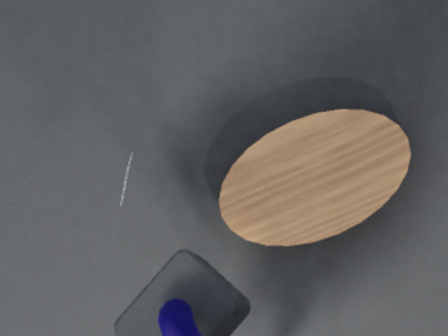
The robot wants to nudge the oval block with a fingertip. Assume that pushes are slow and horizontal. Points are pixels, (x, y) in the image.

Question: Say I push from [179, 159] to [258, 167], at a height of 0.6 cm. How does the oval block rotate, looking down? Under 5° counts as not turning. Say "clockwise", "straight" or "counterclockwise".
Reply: straight
